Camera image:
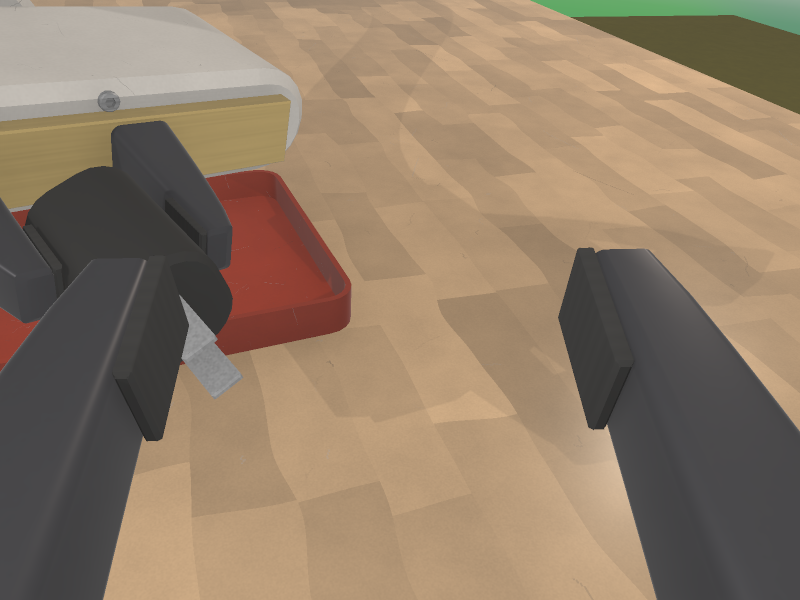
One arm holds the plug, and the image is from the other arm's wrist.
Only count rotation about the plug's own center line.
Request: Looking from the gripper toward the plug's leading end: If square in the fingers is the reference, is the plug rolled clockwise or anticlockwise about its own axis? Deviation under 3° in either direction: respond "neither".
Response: clockwise
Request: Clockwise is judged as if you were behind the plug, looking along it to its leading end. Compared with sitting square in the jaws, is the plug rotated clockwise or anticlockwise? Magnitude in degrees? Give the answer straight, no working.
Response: 26° clockwise
